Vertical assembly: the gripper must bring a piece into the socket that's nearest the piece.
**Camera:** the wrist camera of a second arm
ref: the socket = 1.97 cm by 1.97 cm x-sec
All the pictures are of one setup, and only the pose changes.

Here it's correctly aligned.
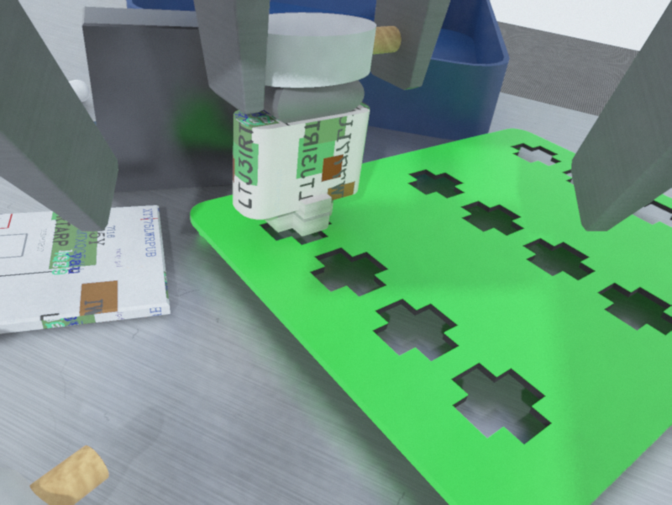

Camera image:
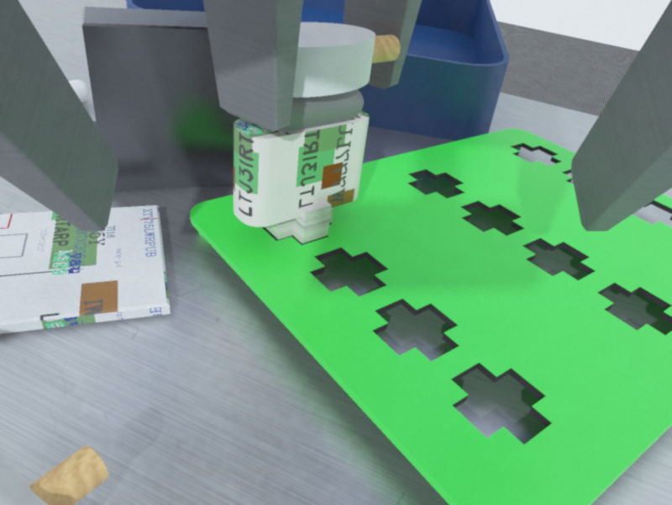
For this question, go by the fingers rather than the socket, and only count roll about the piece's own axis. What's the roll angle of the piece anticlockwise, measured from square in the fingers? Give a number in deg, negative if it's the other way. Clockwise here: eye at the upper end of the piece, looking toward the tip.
-17.0
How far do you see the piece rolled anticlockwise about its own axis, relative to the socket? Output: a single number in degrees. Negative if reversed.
0.0
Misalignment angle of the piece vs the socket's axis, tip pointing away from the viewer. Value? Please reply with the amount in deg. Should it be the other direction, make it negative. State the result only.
0.1
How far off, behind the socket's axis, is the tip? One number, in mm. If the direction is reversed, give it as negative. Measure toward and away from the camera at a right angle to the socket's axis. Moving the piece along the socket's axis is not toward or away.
-0.3
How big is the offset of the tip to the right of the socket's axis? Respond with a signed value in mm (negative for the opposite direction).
0.2
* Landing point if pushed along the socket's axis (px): [296, 224]
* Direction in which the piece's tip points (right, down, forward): [-0.12, 0.81, 0.57]

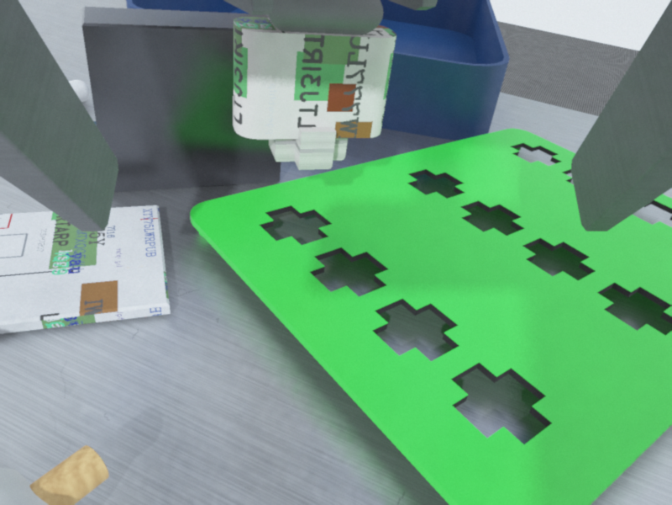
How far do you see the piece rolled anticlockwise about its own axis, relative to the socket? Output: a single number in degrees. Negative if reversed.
-20.9
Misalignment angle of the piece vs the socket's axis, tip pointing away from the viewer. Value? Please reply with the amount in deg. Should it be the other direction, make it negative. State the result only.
0.0
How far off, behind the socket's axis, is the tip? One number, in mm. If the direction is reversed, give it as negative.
-1.7
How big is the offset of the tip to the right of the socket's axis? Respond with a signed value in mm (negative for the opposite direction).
1.3
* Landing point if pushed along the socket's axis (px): [300, 227]
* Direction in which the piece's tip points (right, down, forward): [-0.12, 0.81, 0.57]

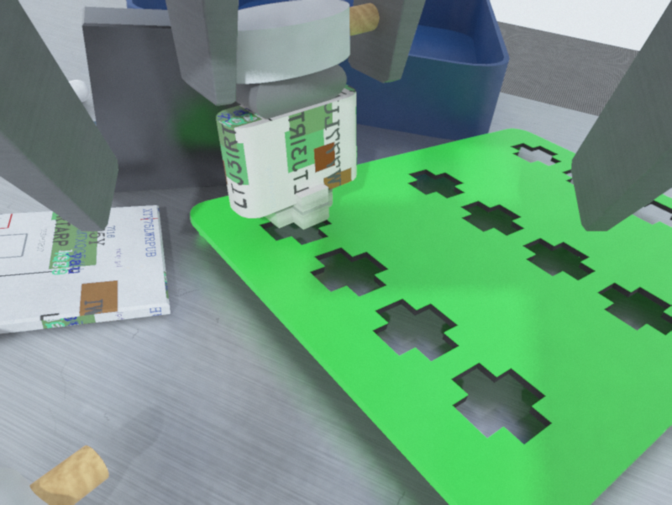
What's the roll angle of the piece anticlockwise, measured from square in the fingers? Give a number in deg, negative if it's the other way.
0.0
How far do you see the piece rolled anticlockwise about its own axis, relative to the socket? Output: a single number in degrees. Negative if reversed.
0.2
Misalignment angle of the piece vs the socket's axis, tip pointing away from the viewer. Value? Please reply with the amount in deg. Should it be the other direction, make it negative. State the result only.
1.6
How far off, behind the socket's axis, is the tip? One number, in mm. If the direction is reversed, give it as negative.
0.0
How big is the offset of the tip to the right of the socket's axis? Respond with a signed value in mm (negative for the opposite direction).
0.1
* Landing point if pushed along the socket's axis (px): [296, 224]
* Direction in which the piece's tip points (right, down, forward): [0.02, 0.80, 0.60]

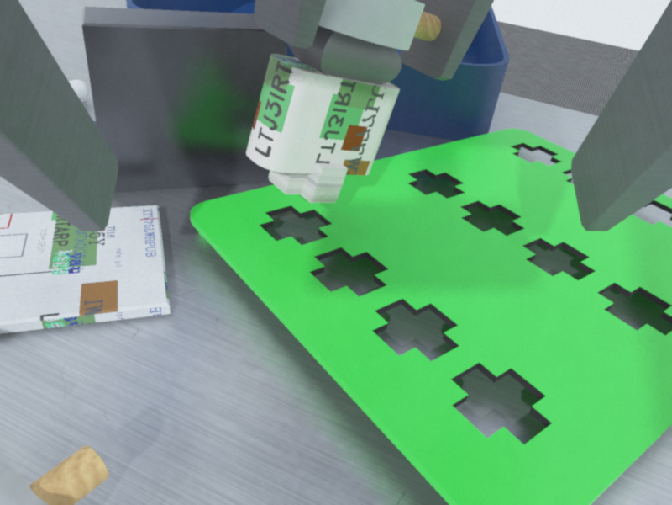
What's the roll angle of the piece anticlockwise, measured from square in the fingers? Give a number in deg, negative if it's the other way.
0.0
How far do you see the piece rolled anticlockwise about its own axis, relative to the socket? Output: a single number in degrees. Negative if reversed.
0.0
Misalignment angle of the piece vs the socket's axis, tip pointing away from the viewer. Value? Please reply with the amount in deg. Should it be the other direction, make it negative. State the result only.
-7.5
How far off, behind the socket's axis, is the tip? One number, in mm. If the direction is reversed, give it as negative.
-1.9
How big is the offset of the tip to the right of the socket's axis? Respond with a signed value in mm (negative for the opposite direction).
1.3
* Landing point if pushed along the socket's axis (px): [300, 228]
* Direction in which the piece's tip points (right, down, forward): [-0.31, 0.85, 0.43]

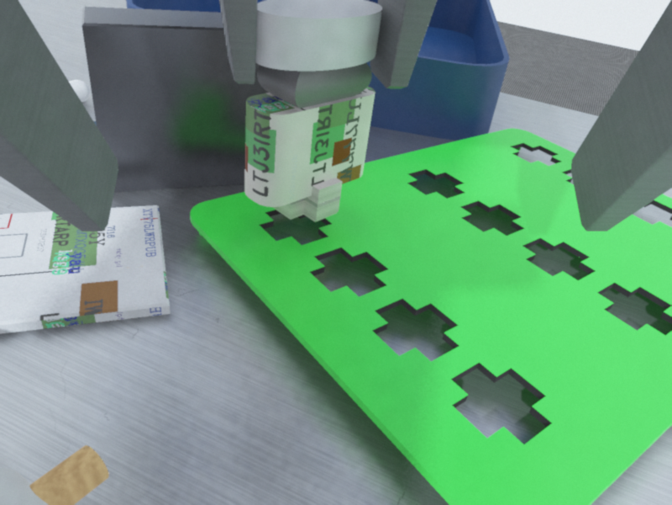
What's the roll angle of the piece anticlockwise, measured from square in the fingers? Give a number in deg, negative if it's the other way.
30.4
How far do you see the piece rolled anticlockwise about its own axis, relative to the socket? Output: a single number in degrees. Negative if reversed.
7.1
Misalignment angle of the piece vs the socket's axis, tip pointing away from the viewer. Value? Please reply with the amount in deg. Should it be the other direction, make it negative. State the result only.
0.0
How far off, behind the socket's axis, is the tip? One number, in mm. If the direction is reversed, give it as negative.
1.9
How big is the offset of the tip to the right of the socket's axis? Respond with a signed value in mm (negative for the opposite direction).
2.1
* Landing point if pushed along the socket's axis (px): [303, 221]
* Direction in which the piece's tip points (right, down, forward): [-0.12, 0.81, 0.57]

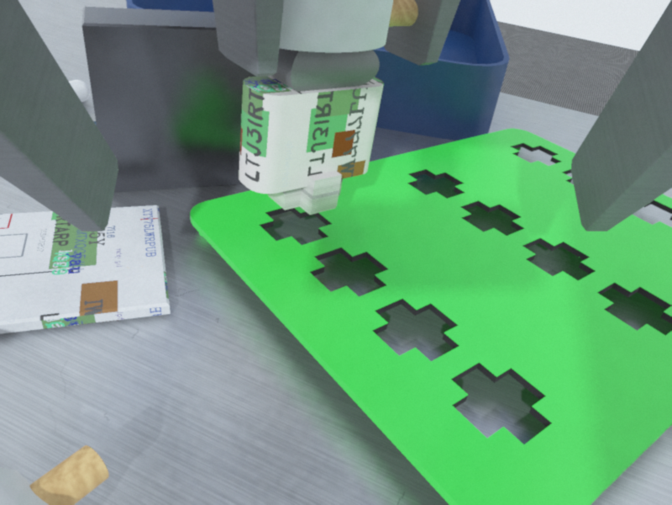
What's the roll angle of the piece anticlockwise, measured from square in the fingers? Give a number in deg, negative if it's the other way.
0.0
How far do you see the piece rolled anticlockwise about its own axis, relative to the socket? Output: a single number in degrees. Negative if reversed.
0.0
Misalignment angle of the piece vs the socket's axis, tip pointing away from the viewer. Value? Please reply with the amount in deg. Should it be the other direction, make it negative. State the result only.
-1.2
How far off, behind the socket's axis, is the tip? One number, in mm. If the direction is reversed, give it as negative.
-2.2
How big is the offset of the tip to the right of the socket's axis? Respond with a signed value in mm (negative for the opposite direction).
1.5
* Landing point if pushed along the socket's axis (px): [300, 228]
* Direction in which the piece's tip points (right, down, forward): [-0.15, 0.82, 0.55]

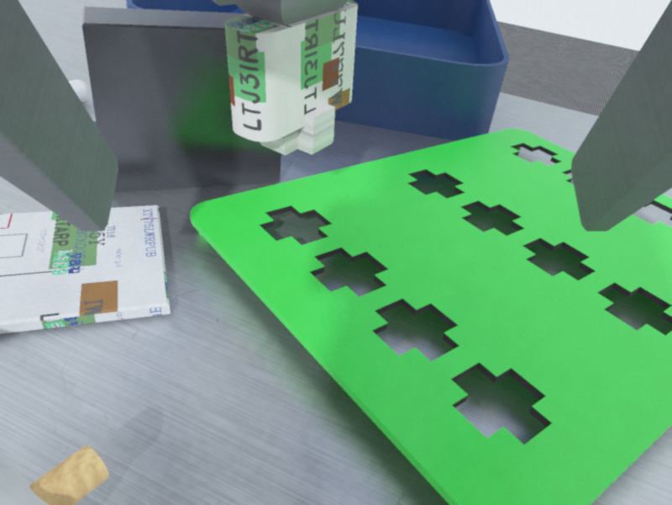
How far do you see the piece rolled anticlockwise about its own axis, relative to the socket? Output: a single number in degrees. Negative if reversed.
16.1
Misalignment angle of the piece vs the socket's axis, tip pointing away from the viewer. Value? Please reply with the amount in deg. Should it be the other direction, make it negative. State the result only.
3.2
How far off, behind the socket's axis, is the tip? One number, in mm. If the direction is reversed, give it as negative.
2.6
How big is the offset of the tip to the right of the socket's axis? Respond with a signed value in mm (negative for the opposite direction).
-1.9
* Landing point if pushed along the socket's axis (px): [290, 219]
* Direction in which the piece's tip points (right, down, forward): [-0.05, 0.78, 0.62]
